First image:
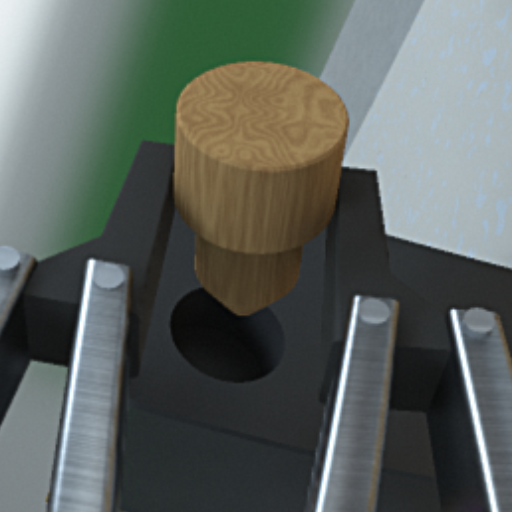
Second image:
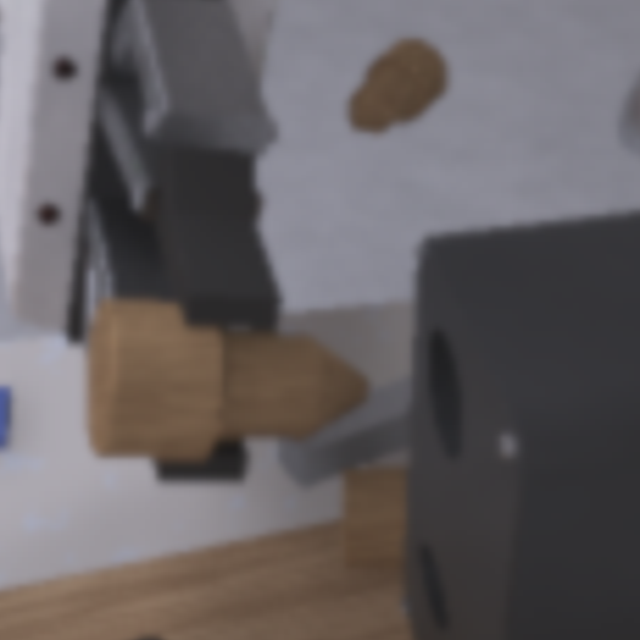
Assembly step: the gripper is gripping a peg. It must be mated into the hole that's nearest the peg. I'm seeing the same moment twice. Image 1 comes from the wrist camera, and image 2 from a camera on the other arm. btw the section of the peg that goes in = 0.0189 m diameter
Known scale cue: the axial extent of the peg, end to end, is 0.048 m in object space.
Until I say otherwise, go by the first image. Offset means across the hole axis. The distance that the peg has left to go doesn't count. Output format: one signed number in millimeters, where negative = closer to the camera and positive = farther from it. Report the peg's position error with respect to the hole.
-3.5

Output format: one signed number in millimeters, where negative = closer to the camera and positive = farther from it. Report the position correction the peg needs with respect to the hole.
3.5

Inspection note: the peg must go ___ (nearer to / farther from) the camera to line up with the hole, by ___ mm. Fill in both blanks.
Farther from, 3.5 mm

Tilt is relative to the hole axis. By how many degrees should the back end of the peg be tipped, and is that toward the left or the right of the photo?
13°, toward the right.

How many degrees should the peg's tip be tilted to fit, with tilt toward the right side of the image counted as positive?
-13°
